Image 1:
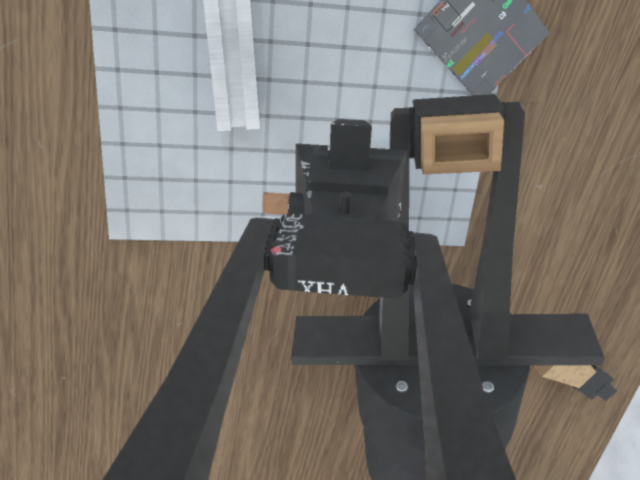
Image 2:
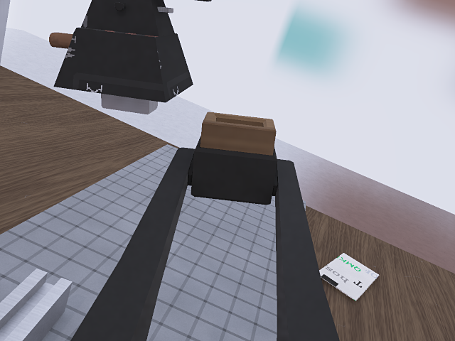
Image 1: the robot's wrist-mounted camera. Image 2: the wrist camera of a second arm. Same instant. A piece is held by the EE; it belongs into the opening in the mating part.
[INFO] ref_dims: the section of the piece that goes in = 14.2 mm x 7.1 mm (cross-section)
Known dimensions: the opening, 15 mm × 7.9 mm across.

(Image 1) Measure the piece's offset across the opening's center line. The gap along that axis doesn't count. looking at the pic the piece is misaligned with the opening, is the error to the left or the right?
to the left

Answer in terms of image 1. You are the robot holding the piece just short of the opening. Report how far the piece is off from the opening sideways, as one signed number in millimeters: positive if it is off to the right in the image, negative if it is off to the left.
-32.7 mm

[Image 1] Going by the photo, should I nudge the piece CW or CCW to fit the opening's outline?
Nudge it 7° CCW.

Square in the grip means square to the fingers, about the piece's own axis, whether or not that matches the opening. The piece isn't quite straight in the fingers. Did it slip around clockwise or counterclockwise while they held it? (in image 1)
It slipped around counterclockwise, 2 degrees.

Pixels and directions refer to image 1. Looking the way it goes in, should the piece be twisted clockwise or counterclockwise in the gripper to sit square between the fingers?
It should be twisted clockwise in the gripper.

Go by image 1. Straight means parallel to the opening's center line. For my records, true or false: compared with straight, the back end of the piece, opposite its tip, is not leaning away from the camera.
False

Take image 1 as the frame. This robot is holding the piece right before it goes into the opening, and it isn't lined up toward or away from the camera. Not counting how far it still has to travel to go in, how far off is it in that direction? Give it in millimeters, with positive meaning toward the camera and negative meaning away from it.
-5.1 mm

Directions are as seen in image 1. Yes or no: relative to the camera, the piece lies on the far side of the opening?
Yes

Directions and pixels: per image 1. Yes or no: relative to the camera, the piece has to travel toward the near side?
Yes
